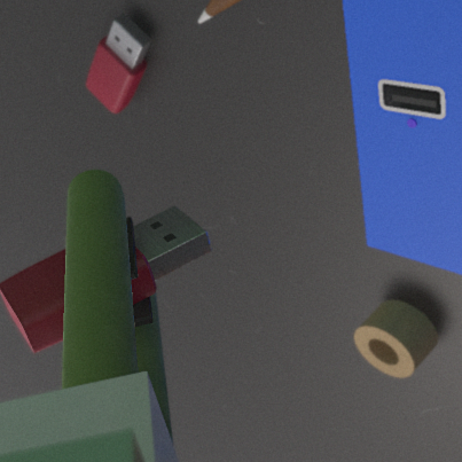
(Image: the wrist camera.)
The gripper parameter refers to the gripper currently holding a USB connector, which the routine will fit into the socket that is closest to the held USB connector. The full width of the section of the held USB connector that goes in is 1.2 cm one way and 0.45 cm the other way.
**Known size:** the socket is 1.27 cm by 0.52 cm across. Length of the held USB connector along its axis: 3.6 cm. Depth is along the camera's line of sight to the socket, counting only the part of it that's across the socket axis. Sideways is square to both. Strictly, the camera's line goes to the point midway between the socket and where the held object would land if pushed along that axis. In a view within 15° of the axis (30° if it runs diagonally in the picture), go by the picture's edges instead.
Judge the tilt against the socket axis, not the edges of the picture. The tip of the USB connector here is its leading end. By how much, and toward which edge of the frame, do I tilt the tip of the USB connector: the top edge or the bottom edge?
9° toward the top edge
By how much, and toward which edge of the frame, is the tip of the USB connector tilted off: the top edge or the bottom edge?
9° toward the bottom edge
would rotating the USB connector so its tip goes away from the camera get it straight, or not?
yes
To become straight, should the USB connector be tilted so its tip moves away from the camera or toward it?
It should be tilted so its tip moves away from the camera.
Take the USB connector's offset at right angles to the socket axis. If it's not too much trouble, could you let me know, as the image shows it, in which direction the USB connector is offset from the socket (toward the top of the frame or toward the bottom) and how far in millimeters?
Toward the top of the frame, 5.2 mm
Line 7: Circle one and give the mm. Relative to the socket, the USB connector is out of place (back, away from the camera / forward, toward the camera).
Back, away from the camera, 4.6 mm
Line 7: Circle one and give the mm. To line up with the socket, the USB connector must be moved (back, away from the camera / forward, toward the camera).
Forward, toward the camera, 4.6 mm
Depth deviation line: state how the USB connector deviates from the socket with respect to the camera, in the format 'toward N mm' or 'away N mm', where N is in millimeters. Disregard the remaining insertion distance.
away 4.6 mm
